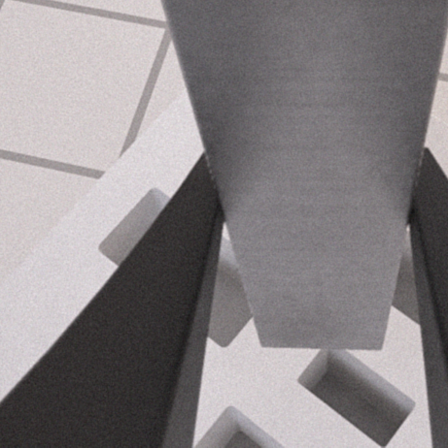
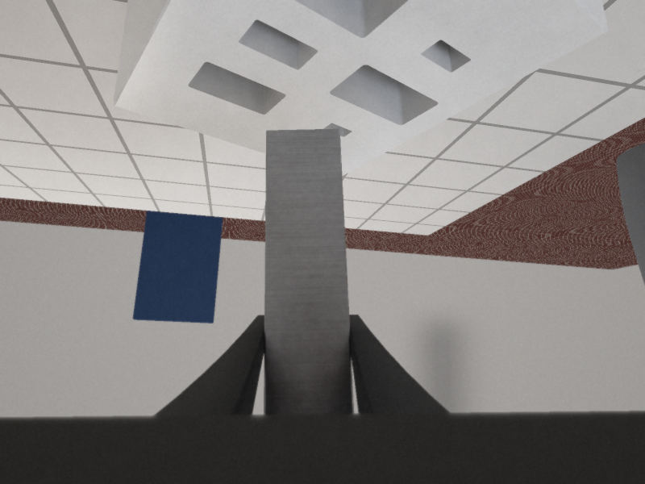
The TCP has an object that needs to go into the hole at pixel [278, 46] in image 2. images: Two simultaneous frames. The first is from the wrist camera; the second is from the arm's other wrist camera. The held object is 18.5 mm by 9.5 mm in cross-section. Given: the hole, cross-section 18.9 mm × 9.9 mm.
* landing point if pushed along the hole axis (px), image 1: (319,359)
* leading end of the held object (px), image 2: (303,139)
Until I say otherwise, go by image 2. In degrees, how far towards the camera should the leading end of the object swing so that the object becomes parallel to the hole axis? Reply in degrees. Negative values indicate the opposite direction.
+1.8
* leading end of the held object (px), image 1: (321,318)
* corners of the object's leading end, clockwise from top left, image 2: (265,130), (340,128), (338,148), (269,149)
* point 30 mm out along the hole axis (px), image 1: (365,344)
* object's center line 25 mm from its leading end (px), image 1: (319,265)
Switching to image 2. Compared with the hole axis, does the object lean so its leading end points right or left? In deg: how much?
1.2° left
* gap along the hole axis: 24.2 mm
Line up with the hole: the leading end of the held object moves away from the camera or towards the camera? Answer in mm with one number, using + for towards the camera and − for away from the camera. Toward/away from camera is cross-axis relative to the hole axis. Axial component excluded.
+5.1
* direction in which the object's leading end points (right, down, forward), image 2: [-0.03, -0.95, 0.31]
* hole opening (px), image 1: (356,392)
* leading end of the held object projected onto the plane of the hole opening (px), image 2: (303,60)
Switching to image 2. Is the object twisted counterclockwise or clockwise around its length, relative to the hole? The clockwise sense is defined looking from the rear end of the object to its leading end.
counterclockwise
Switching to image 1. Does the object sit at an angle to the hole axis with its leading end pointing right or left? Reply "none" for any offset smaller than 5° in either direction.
none
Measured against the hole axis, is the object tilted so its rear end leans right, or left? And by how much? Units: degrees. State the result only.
1.4° left
